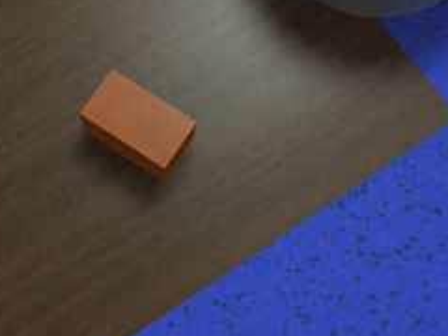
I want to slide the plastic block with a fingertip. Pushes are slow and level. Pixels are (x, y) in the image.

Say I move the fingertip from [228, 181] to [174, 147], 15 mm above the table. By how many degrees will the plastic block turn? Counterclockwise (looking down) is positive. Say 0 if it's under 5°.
0
